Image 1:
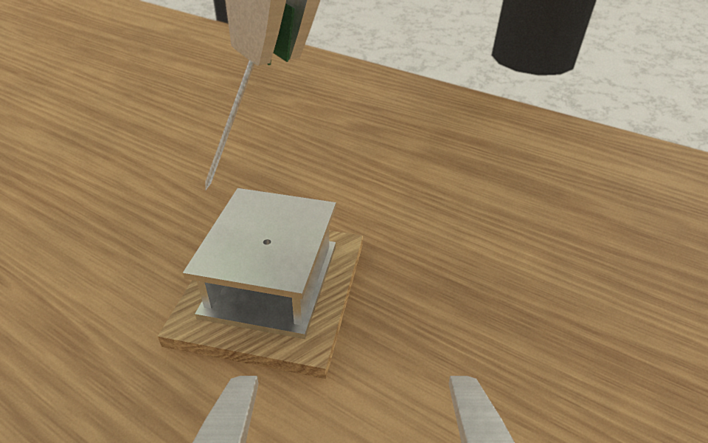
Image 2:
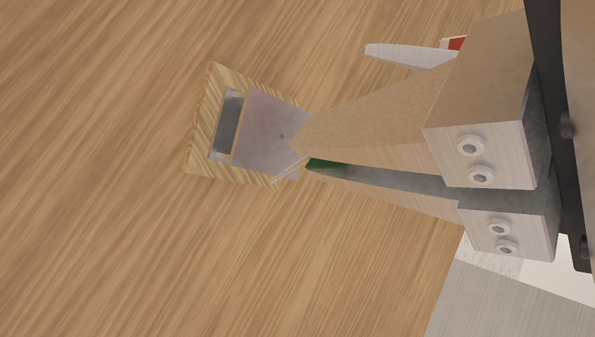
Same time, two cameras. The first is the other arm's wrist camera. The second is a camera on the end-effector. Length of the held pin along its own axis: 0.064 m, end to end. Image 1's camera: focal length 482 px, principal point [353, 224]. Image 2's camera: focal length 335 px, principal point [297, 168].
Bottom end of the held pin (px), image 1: [205, 190]
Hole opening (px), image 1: [266, 242]
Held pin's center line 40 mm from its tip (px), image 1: [242, 89]
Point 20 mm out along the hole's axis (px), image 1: [261, 198]
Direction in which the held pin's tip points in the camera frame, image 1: [-0.41, 0.87, 0.28]
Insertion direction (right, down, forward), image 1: [-0.03, 0.76, 0.65]
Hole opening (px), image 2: [281, 136]
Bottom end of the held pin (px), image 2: [269, 183]
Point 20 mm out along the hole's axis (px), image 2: [306, 140]
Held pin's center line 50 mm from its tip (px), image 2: [306, 159]
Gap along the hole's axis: 11.4 mm
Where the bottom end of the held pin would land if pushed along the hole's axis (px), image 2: [256, 178]
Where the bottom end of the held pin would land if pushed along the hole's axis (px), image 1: [210, 213]
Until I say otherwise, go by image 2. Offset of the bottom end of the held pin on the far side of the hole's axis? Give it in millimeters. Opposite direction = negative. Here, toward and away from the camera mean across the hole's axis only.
-11.1
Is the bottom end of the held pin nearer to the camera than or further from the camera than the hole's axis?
Nearer
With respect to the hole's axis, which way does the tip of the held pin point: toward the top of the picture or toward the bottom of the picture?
Down
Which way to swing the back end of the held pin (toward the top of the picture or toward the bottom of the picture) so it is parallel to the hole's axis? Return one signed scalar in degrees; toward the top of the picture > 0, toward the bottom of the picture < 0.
-19
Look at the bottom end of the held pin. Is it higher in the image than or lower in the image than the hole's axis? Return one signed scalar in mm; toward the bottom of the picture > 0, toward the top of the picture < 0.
26.6
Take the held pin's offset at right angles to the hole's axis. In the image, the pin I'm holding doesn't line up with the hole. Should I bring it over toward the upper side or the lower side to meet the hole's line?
upper
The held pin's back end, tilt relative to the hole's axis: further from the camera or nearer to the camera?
Nearer
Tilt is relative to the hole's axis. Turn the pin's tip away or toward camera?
toward
